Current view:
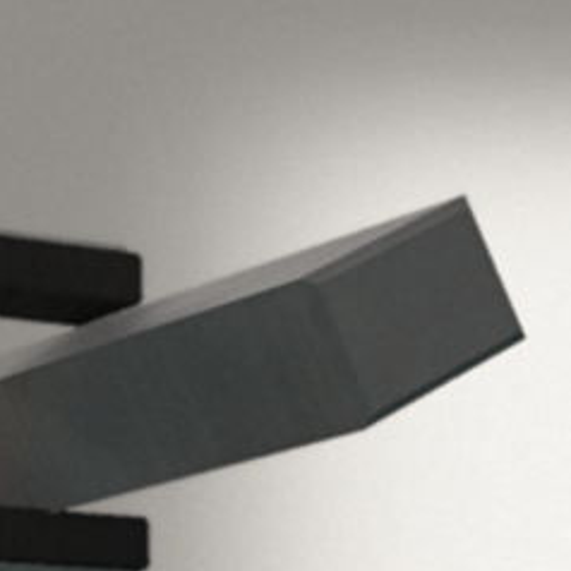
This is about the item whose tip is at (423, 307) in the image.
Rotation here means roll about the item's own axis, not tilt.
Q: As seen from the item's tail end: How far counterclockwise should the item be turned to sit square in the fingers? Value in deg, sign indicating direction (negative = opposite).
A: 27

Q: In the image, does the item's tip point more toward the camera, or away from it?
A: toward
